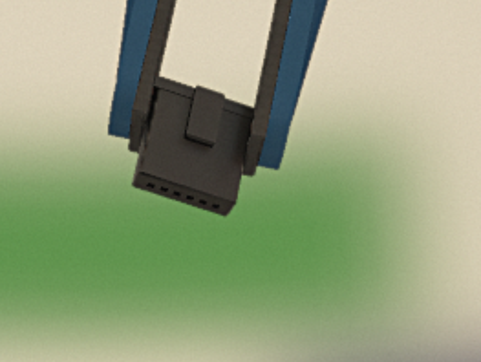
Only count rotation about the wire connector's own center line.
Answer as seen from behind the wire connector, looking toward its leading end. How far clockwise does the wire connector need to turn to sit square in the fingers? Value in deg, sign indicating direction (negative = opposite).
+12
